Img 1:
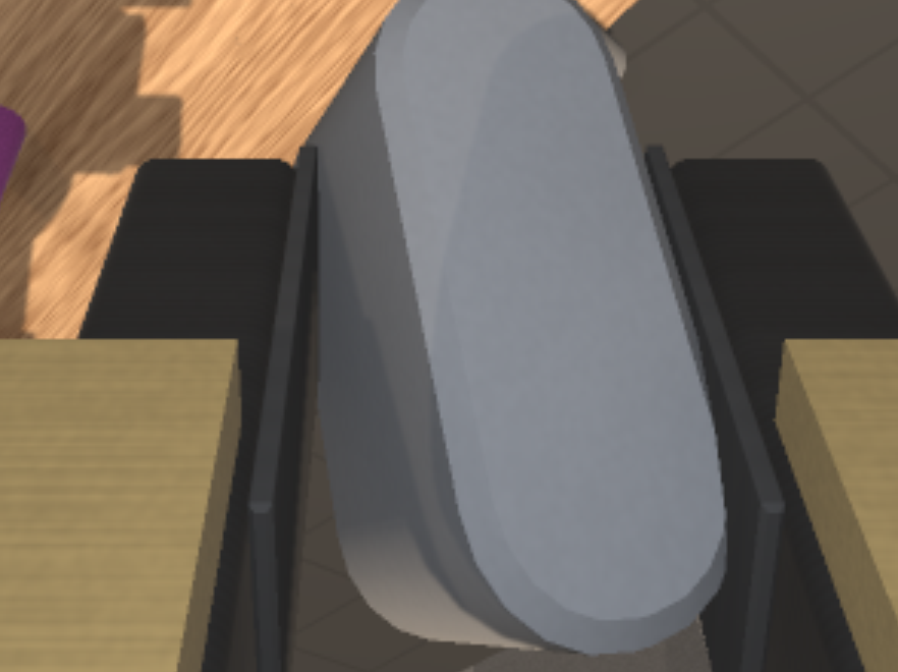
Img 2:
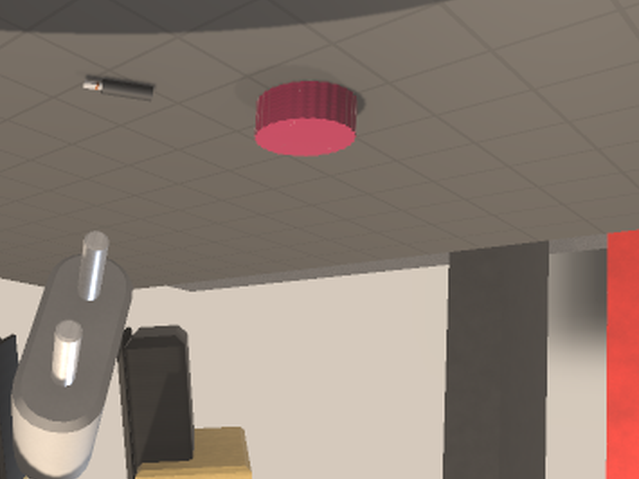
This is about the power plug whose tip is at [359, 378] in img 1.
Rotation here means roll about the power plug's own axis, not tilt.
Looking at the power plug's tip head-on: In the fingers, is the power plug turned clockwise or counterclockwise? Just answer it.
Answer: Clockwise
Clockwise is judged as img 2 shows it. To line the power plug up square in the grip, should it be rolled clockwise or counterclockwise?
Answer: Counterclockwise
